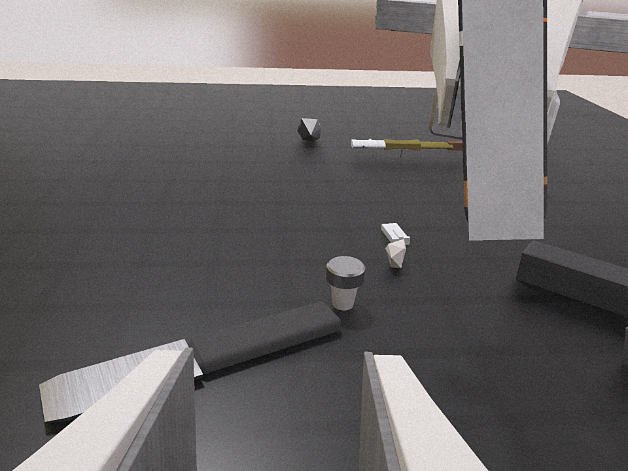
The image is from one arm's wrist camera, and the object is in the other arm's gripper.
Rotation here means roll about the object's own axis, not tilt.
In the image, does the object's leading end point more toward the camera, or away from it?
toward

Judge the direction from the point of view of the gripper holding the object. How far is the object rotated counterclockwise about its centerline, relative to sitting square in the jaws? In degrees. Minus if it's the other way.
-12

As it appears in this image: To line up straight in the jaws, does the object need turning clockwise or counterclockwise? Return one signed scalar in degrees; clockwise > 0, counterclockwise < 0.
12

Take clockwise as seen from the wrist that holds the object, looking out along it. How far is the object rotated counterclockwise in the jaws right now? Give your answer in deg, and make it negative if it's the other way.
-12

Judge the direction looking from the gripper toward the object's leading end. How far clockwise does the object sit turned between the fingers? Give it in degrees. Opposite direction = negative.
12
